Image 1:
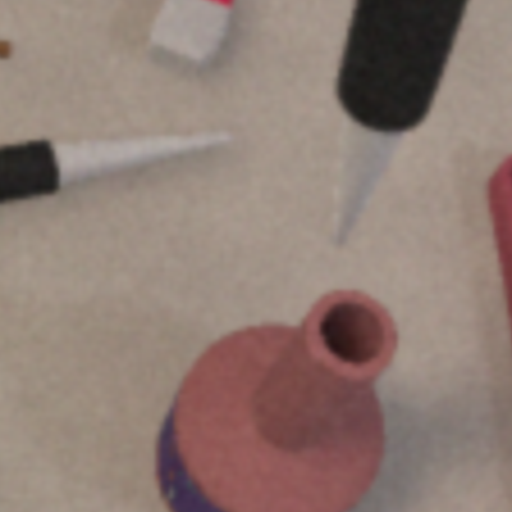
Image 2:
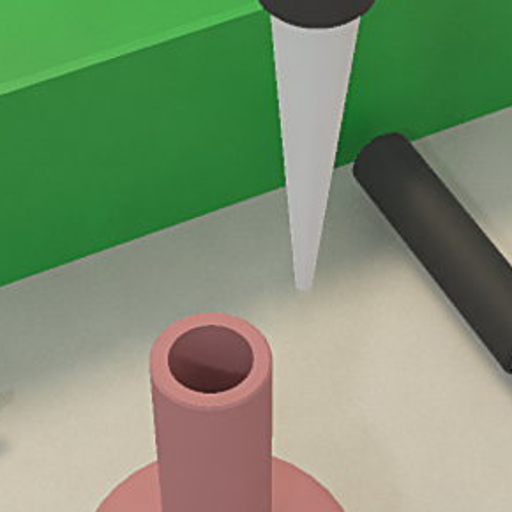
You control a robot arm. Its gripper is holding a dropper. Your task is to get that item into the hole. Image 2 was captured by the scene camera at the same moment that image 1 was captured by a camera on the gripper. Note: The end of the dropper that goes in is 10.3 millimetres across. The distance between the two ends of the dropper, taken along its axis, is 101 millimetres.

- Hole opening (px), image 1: (352, 332)
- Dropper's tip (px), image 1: (338, 241)
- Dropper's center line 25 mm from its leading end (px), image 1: (362, 164)
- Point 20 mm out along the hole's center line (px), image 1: (387, 286)
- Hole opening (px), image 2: (210, 358)
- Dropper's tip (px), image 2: (303, 285)
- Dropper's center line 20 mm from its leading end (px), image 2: (308, 163)
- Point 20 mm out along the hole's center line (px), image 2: (206, 257)
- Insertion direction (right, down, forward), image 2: [0.04, 0.62, 0.78]
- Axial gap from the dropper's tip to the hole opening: 0.007 m
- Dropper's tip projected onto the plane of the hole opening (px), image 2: (302, 319)
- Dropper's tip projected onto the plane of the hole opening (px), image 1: (327, 258)
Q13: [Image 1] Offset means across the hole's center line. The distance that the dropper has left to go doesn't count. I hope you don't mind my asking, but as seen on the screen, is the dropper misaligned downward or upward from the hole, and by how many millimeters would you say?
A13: Upward, 13 mm
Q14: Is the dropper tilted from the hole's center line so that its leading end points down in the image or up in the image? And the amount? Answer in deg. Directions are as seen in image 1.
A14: 3 degrees down
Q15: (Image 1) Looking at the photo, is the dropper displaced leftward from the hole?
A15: Yes
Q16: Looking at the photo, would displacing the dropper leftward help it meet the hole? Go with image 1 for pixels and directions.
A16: No
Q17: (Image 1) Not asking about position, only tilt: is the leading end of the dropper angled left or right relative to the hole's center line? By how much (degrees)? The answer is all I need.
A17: 6 degrees right
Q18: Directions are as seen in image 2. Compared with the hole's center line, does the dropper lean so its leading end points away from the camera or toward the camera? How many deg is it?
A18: 7 degrees toward
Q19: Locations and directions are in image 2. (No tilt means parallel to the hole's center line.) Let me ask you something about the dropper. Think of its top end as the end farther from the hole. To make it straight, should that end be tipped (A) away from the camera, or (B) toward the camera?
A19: B
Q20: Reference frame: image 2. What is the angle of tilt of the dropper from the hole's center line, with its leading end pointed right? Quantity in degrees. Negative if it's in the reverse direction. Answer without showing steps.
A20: -1
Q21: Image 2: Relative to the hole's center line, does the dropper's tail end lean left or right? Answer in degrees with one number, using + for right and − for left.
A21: 1
